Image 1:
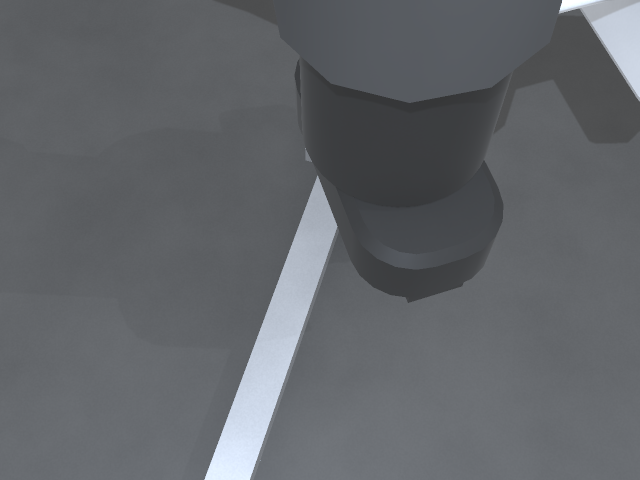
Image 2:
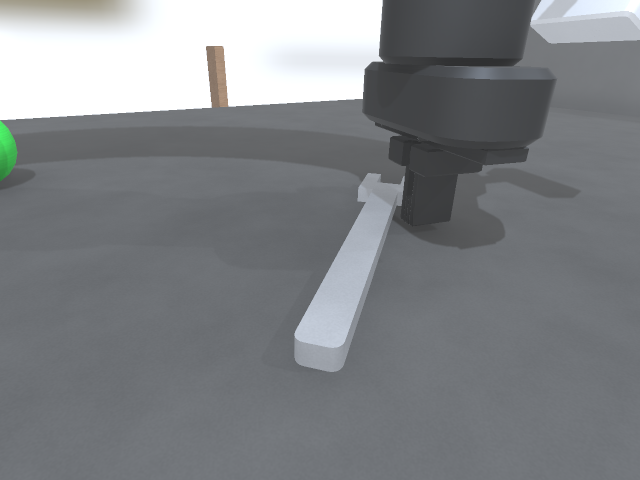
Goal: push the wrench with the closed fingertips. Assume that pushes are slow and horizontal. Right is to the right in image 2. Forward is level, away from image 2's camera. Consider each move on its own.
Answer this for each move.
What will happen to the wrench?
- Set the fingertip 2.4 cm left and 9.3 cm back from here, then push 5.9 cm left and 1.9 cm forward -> It slides, and turns clockwise by about 25° (seen from above).
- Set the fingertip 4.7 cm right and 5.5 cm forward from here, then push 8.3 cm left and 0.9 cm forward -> It slides, and turns counterclockwise by about 25° (seen from above).
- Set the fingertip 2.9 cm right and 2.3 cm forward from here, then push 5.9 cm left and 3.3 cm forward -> It slides, and turns counterclockwise by about 25° (seen from above).
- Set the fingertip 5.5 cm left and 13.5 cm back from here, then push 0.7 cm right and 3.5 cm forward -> It slides along with almost no turn.
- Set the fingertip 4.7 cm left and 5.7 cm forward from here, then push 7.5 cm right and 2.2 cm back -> It slides, and turns clockwise by about 35° (seen from above).
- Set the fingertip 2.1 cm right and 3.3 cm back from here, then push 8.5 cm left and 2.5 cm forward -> It slides, and turns clockwise by about 35° (seen from above).
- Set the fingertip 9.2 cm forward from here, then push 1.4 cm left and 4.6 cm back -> It slides along with almost no turn.
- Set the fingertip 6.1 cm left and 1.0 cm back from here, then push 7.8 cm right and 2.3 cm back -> It slides, and turns counterclockwise by about 35° (seen from above).
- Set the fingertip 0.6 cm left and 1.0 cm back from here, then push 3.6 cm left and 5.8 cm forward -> It slides, and turns counterclockwise by about 20° (seen from above).
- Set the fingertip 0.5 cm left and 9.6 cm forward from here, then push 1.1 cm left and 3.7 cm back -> It slides along with almost no turn.
